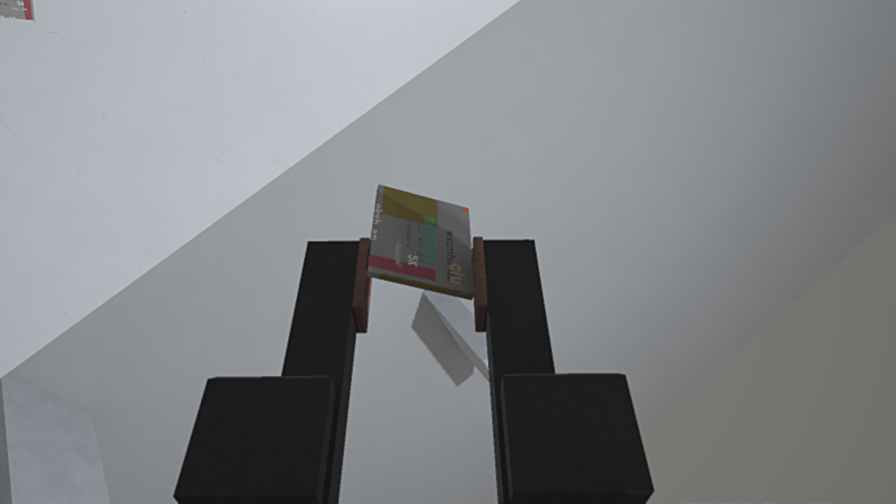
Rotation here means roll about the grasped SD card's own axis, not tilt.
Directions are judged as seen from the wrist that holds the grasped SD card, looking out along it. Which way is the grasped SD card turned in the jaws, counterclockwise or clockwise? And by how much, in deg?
Clockwise, 19 degrees
